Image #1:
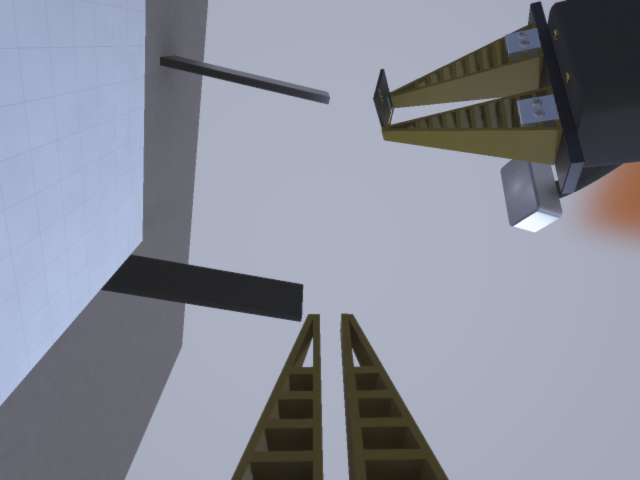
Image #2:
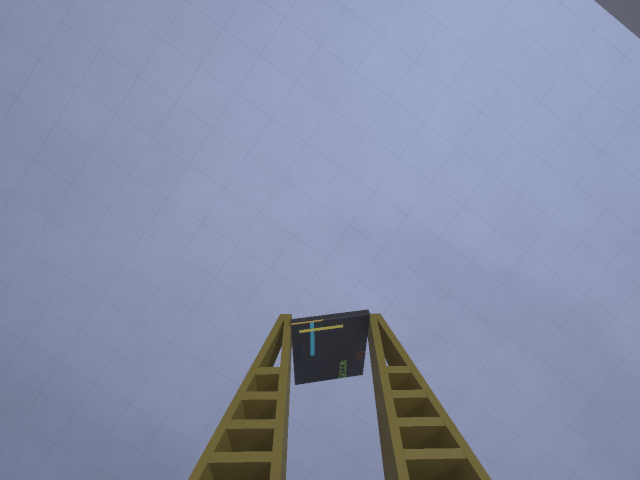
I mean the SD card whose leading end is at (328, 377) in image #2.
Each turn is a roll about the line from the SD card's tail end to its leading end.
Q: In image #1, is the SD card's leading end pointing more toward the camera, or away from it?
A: Toward
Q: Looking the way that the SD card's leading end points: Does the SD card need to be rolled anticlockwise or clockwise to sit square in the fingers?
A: Clockwise
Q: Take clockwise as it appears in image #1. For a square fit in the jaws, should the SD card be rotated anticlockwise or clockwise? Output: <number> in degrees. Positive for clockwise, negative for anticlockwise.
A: -9
